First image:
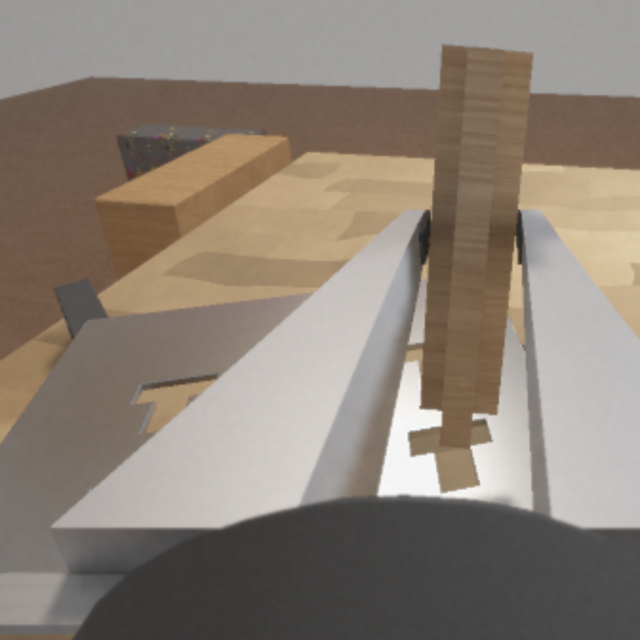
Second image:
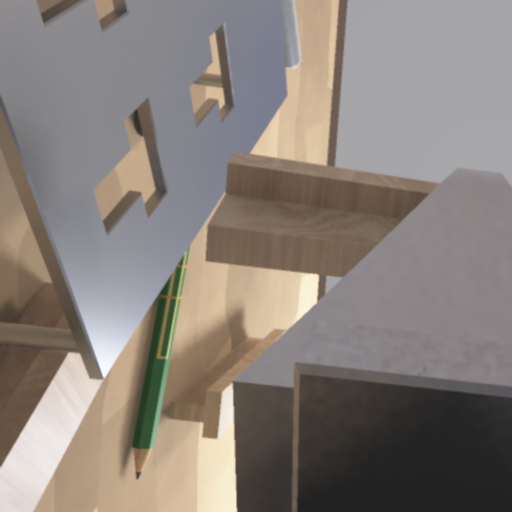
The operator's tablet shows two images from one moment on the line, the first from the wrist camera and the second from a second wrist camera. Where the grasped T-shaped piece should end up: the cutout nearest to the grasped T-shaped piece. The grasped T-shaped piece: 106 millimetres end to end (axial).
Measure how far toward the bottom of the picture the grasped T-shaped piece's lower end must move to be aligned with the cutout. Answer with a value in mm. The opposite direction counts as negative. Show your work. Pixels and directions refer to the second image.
Tip at [219, 218], cutout at [131, 177]
Gap along the axis ≈ 23.8 mm
Pushed straight in, it lands at [109, 204]
Its miss has a component of 29.7 px toward the bottom of the picture
Scale that way ≈ 4.45 px/mm
Offset = 29.7 / 4.45 = 6.7 mm
Answer: -6.7

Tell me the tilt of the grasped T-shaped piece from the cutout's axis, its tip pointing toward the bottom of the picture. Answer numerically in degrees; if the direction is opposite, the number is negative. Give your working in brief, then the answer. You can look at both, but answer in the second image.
Tip at [219, 218]
30 mm back along its center line: [357, 237]
If it were straight, that would be at [356, 235]
The difference has a component of 1.6 px toward the bottom of the picture
At about 4.4 px/mm, that's 1.6 / 4.4 = 0.4 mm
Its back end leans asin(0.4 / 30) = 1° that way, so its tip points toward the top of the picture
Answer: -1

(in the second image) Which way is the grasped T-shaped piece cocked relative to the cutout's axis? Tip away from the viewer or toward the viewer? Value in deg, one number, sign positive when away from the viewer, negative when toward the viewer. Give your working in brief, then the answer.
If it were straight, the grasped T-shaped piece would be seen about 70° from end-on
It's seen about 80° from end-on
Its back end leans 80 - 70 = 10° away from the viewer, so its tip points toward the viewer
Answer: -10

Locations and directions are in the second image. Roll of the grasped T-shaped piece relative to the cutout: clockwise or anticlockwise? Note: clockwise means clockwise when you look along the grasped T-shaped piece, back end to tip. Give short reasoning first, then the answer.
Across its tip, its midline runs from [216, 264] to [223, 169]
Matched to the cutout, that would run from [219, 257] to [220, 175]
So it's rolled about 14° clockwise
Answer: Clockwise

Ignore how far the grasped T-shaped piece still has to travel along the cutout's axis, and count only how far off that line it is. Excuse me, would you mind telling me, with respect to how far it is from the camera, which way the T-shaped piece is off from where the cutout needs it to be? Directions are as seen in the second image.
Too near the camera

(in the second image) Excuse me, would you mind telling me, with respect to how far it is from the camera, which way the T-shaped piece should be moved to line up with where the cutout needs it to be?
Farther from the camera

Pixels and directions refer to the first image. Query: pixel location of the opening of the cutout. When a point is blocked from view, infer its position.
[453, 455]

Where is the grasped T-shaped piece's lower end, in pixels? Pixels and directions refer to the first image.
[457, 421]

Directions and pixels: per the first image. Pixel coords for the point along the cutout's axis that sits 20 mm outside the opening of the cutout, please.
[451, 407]

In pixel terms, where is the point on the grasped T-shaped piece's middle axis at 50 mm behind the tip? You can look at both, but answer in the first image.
[470, 260]

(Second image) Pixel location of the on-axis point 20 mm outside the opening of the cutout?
[219, 189]

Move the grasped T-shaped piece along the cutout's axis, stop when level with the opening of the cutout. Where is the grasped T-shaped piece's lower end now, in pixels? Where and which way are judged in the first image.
[459, 480]

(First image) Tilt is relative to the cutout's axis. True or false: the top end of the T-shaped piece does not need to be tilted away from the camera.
True

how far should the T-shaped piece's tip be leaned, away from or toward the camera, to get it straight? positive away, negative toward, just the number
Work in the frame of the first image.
+9°
